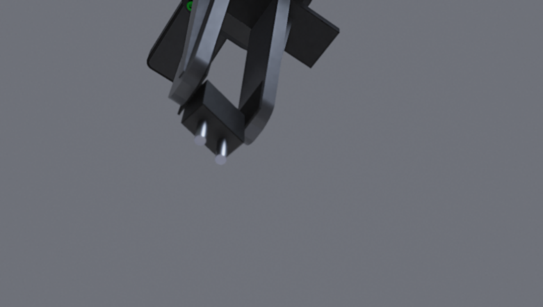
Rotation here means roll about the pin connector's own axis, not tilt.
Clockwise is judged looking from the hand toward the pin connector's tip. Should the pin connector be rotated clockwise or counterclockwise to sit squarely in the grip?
Clockwise
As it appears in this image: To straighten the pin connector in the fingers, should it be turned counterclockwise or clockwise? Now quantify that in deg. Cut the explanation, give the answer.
Counterclockwise, 13°
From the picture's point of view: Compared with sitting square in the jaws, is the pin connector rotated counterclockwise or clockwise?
Clockwise
